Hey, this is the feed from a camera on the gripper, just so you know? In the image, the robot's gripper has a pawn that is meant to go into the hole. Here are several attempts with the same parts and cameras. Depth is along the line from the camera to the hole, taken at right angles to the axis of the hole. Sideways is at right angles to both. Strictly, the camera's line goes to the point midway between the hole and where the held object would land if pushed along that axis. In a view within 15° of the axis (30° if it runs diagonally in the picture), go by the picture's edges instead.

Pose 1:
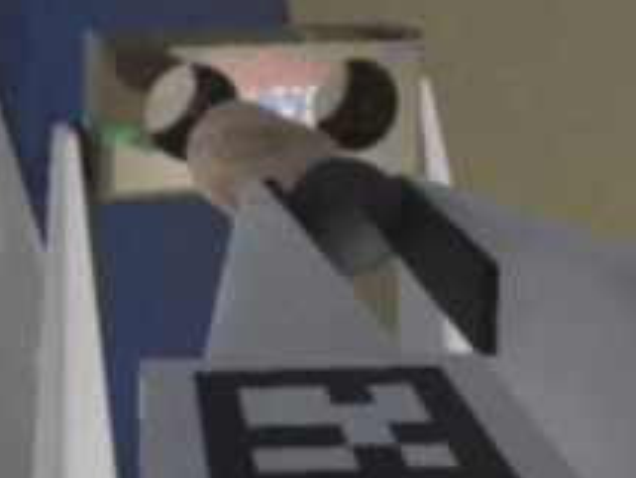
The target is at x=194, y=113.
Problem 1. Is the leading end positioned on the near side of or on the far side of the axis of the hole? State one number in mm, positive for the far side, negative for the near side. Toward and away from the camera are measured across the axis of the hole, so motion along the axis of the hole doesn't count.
2.0
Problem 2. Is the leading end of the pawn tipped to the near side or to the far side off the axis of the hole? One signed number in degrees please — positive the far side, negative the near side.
0
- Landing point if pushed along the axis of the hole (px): x=197, y=128
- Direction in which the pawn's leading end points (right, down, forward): [-0.31, -0.07, 0.95]
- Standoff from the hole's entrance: 19.5 mm

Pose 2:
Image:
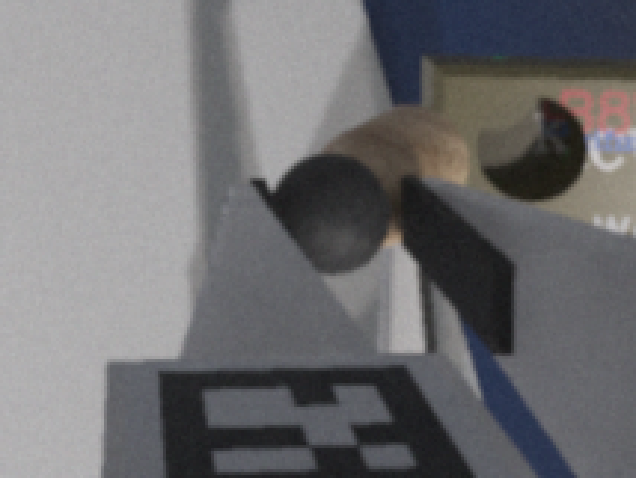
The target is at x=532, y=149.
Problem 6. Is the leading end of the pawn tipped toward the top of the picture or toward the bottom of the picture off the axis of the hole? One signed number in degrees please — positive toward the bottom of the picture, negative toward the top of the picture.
0
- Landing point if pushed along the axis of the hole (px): x=409, y=147
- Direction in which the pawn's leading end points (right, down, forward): [0.46, -0.05, 0.88]
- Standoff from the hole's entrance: 8.4 mm

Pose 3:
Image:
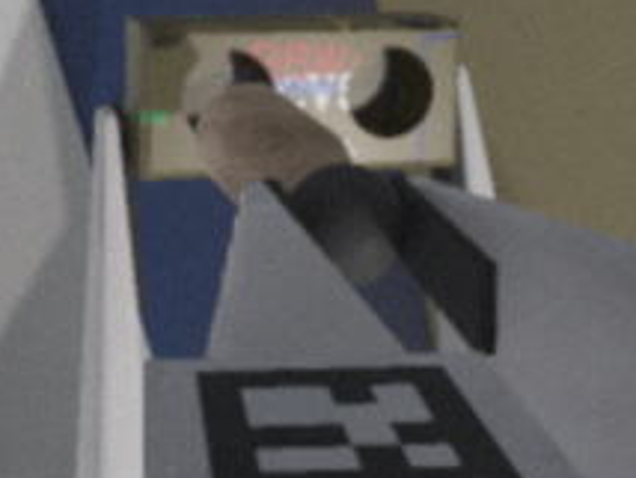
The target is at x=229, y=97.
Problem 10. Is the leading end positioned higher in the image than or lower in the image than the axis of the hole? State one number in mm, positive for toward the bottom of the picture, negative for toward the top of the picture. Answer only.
1.2
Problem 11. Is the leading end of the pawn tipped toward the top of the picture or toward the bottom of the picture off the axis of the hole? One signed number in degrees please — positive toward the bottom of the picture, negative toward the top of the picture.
-5
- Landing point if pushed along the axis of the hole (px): x=207, y=104
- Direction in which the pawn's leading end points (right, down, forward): [-0.27, -0.17, 0.95]
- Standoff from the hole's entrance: 24.7 mm

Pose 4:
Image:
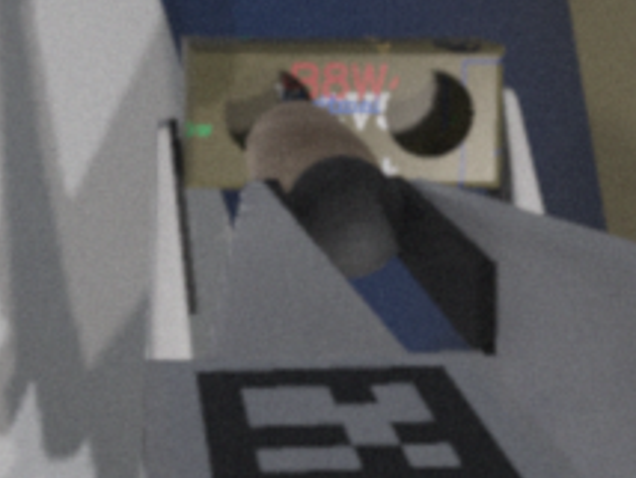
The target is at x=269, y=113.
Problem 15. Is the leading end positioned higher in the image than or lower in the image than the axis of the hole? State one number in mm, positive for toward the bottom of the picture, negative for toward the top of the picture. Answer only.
0.0
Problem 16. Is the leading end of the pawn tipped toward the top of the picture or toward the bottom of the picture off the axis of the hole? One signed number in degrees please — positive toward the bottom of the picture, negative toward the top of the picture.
0
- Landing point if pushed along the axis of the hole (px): x=269, y=113
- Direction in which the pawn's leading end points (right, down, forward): [-0.05, -0.06, 1.00]
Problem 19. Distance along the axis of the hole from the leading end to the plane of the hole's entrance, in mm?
Hard to tell when looking along the axis: roughly 32 to 55 mm. A look from the side would settle it.

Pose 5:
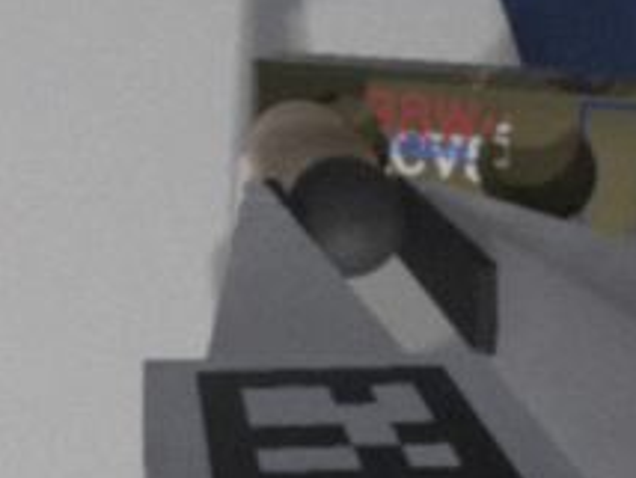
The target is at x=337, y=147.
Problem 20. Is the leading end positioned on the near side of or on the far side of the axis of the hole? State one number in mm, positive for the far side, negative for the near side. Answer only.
4.2
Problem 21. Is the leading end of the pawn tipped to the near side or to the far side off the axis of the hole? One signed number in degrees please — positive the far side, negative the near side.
26
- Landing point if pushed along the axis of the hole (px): x=310, y=147
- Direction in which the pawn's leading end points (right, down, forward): [-0.05, -0.06, 1.00]
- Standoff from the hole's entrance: 5.6 mm

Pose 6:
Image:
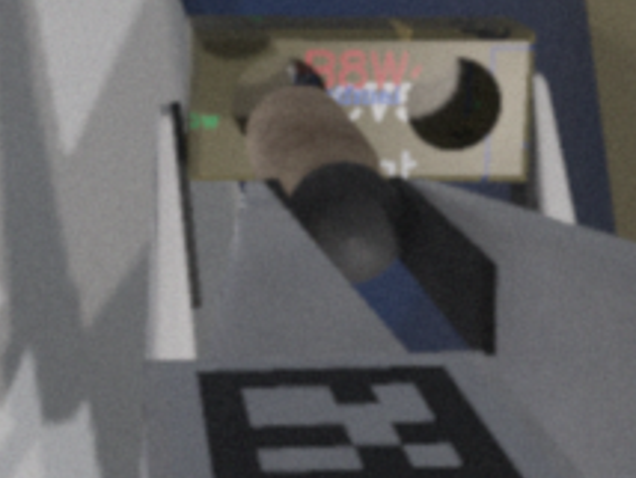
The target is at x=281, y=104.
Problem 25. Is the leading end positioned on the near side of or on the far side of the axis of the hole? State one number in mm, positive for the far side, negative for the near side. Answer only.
-0.1
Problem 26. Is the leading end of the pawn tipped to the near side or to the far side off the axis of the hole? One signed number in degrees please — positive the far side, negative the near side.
0
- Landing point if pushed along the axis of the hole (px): x=280, y=103
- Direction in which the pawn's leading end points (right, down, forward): [-0.05, -0.15, 0.99]
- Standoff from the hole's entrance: 21.0 mm

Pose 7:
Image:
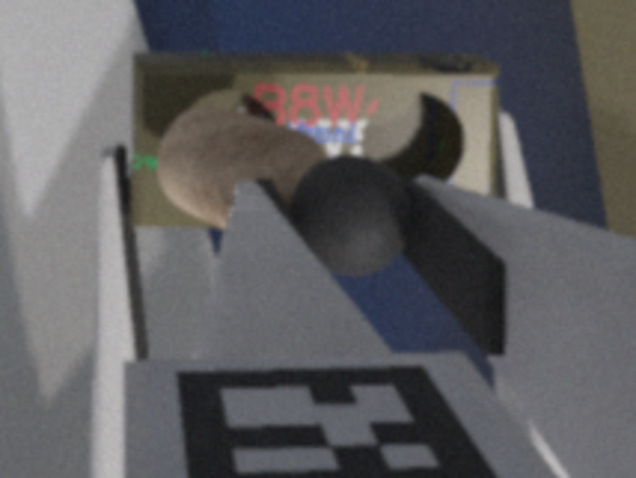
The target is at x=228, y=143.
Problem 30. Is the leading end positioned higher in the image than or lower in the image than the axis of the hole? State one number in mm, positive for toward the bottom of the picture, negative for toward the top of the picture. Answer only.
0.2
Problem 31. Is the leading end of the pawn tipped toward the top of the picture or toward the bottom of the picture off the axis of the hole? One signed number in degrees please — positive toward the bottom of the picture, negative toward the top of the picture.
1
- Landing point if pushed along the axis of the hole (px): x=200, y=144
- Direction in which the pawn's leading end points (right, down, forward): [-0.46, -0.05, 0.89]
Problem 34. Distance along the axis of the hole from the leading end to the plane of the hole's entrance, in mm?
Hard to tell when looking along the axis: roughly 6 to 27 mm. A look from the side would settle it.

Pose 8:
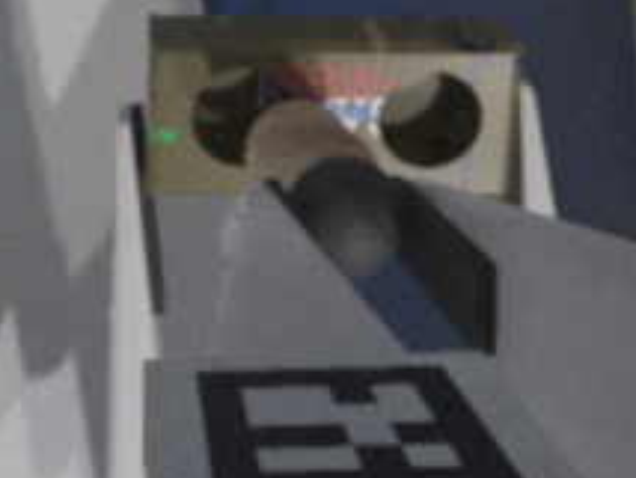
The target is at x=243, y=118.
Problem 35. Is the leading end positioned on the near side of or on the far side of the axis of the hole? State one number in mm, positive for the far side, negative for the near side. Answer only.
4.6
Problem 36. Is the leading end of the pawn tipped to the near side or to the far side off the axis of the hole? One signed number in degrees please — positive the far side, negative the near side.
11
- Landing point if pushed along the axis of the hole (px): x=292, y=133
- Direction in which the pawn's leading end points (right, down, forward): [-0.05, -0.06, 1.00]
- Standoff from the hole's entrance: 8.3 mm
